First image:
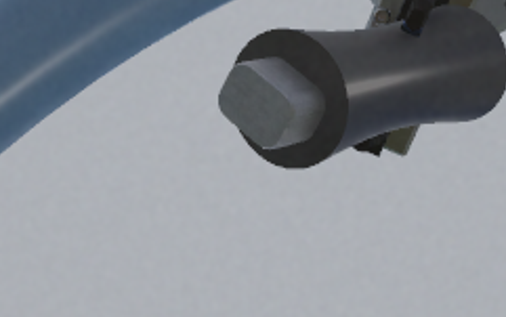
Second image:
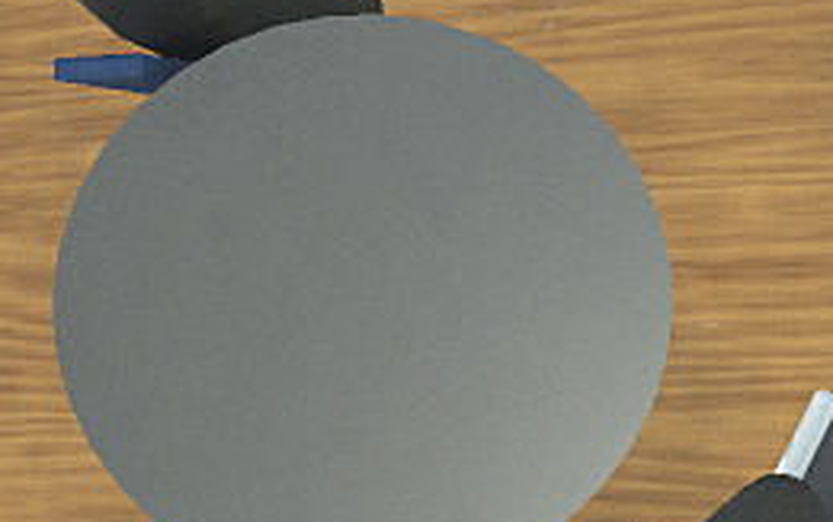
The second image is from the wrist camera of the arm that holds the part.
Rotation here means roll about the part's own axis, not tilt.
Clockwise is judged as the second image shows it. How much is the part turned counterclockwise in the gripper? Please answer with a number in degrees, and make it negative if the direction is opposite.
6

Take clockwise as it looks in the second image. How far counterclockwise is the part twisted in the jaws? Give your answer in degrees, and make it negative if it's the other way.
6

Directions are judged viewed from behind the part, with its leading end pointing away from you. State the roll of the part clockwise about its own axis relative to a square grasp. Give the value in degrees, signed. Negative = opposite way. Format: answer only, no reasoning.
-6

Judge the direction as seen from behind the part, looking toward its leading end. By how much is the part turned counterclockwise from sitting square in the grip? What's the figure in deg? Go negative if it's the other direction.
6
